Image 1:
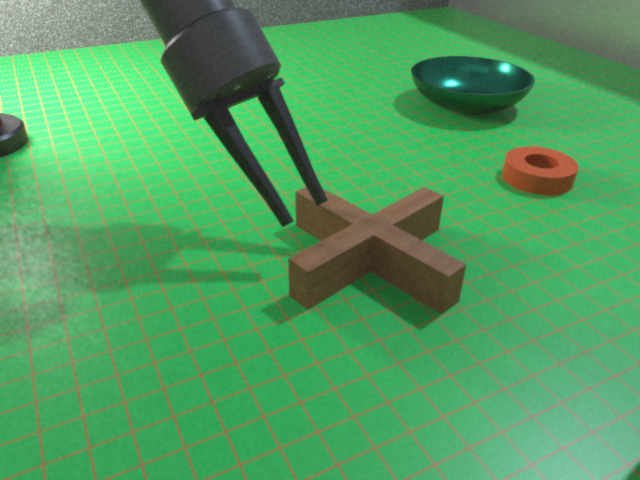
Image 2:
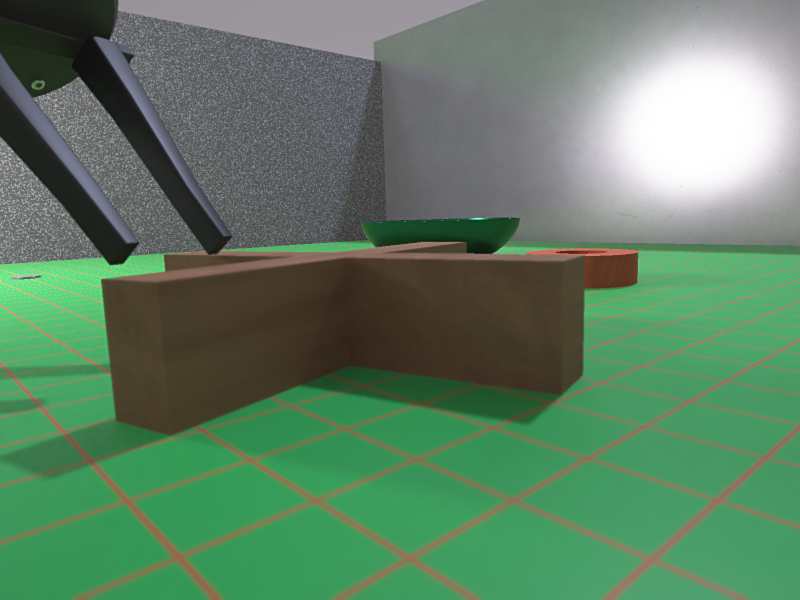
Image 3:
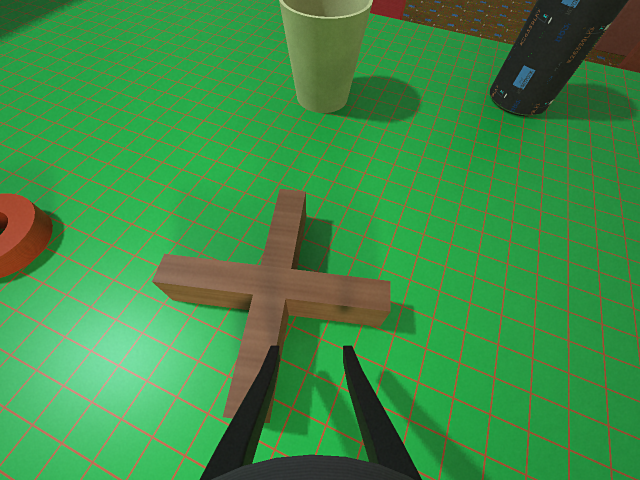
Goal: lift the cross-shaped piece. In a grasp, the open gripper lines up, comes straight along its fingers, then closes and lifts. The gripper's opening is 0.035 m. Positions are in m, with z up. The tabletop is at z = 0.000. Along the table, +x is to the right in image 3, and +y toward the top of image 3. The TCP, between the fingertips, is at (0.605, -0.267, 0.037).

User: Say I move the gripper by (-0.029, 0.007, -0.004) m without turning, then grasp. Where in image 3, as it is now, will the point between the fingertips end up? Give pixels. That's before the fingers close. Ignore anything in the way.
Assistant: (261, 342)

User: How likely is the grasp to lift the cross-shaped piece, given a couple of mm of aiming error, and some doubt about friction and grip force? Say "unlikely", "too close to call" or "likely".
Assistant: likely

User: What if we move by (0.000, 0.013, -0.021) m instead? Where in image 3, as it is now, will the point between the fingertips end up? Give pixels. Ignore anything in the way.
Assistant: (311, 338)

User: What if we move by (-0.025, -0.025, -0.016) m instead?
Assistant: (266, 407)
